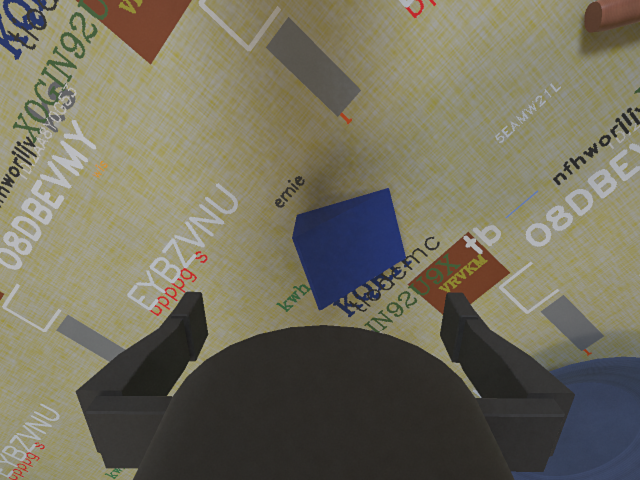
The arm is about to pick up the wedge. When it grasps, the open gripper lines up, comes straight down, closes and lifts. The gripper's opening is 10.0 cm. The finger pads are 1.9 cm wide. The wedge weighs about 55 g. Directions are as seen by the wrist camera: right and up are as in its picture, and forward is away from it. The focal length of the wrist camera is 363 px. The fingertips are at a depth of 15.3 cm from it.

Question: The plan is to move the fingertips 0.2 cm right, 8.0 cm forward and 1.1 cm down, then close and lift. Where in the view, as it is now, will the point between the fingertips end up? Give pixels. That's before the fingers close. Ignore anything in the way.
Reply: (325, 306)

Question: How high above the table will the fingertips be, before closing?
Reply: 2.2 cm

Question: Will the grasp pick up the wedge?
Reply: No
